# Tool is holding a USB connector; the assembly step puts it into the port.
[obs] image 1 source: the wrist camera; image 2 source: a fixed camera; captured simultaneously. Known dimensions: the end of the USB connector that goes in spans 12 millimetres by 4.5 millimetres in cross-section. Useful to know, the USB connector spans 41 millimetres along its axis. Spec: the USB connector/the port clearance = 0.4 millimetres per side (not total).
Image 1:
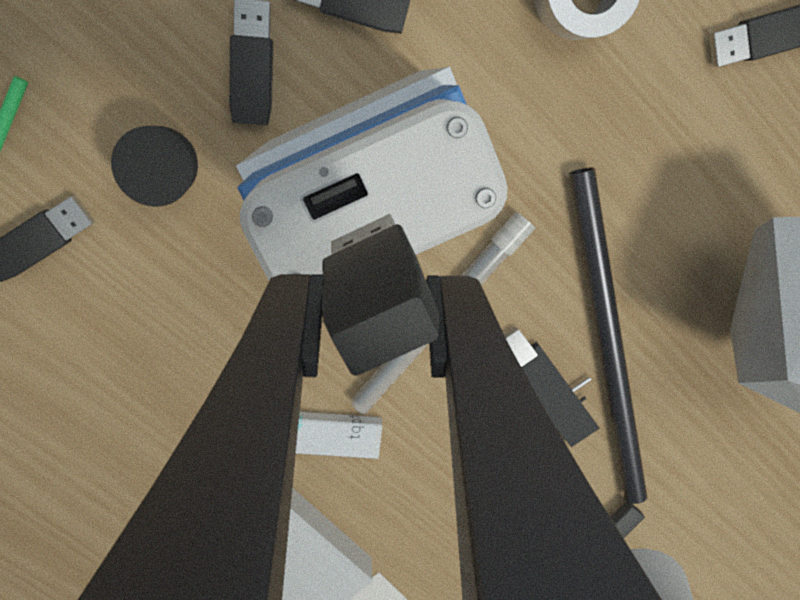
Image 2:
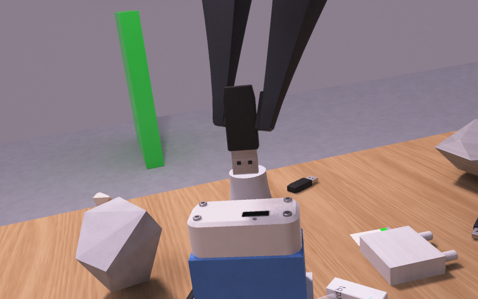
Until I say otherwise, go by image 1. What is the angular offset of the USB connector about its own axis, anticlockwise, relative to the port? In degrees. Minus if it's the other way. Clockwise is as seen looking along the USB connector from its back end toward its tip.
1

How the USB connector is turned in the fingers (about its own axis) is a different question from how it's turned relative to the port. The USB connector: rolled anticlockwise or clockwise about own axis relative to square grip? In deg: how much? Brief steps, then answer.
Across its tip, its midline runs from (335, 251) to (395, 223)
Square in the fingers, that would run from (332, 238) to (398, 237)
So it's rolled about 26° anticlockwise
Answer: anticlockwise, 26°

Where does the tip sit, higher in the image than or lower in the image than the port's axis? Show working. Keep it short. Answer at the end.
Tip at (365, 237), port at (335, 196)
Gap along the axis ≈ 18.5 mm
Pushed straight in, it lands at (363, 218)
Its miss has a component of 22.1 px toward the bottom of the picture
Scale that way ≈ 4.86 px/mm
Offset = 22.1 / 4.86 = 4.5 mm
Answer: lower

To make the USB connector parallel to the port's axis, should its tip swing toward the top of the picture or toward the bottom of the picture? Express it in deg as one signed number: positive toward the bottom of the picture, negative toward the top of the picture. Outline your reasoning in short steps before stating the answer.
Tip at (365, 237)
30 mm back along its center line: (378, 302)
If it were straight, that would be at (370, 283)
The difference has a component of 19.5 px toward the bottom of the picture
At about 6.8 px/mm, that's 19.5 / 6.8 = 2.9 mm
Its back end leans asin(2.9 / 30) = 6° that way, so its tip points toward the top of the picture
Answer: 6

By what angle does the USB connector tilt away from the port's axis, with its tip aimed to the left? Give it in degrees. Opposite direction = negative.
2

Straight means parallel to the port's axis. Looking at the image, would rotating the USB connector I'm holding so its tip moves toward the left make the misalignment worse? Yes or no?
Yes

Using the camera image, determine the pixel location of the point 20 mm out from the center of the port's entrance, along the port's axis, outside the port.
(333, 214)

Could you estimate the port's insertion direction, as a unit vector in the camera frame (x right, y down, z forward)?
[-0.07, -0.30, 0.95]

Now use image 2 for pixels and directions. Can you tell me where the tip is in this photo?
(246, 173)

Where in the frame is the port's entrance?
(255, 213)

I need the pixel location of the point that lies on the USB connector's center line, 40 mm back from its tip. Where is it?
(238, 89)

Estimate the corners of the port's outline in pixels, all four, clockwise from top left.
(242, 212), (269, 210), (268, 215), (241, 217)

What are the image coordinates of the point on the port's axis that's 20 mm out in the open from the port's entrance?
(251, 174)

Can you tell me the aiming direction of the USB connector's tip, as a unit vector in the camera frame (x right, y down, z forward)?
[0.09, 0.97, 0.20]

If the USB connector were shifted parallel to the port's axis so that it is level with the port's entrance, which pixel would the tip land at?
(250, 208)

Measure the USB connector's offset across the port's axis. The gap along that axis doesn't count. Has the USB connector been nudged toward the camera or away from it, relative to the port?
Away from it

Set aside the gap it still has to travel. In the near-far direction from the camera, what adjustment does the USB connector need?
Move it nearer the camera.
